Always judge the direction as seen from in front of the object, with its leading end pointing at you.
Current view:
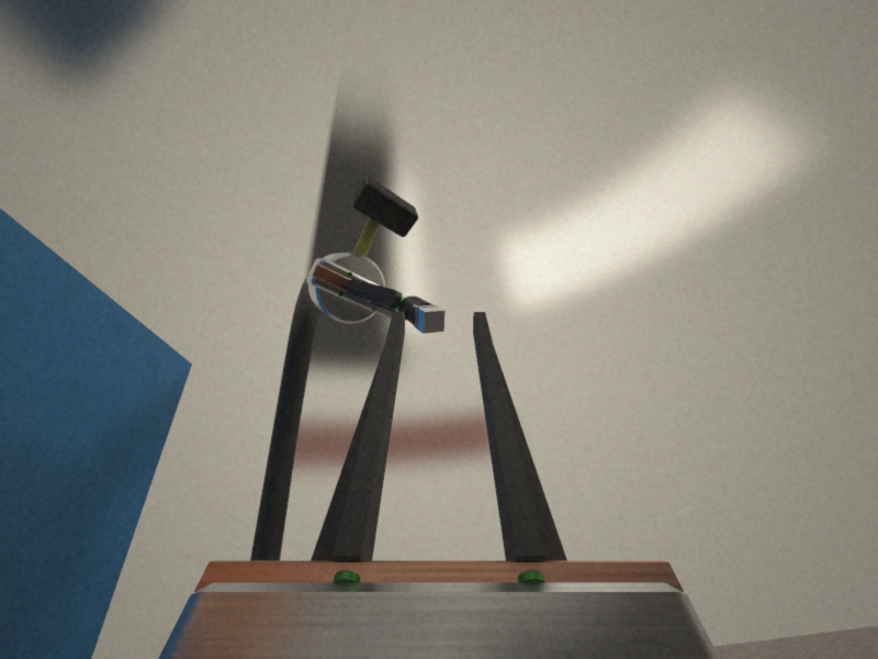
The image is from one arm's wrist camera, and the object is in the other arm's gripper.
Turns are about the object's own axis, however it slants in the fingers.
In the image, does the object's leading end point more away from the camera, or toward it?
toward

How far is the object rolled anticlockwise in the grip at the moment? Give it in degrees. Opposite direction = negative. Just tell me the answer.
+28

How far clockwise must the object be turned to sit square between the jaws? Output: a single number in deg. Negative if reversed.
+28
